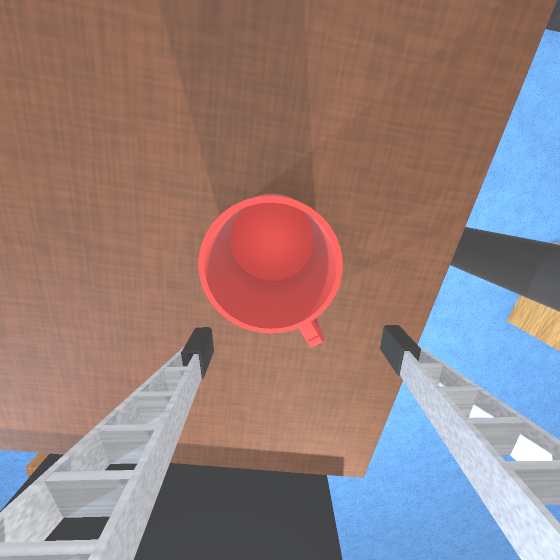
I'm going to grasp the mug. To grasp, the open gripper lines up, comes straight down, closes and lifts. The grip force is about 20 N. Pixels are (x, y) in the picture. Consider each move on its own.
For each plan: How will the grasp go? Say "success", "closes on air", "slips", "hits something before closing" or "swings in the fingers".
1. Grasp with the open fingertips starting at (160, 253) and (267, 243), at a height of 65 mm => success
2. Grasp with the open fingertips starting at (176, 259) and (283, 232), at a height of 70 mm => success
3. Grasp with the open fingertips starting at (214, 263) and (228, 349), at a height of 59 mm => hits something before closing
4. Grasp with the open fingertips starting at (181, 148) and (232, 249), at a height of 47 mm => success
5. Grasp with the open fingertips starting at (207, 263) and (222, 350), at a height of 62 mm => hits something before closing
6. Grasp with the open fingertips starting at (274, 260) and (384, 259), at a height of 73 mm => success
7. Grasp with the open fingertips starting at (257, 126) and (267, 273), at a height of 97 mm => closes on air
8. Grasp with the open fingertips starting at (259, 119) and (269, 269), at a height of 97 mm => closes on air
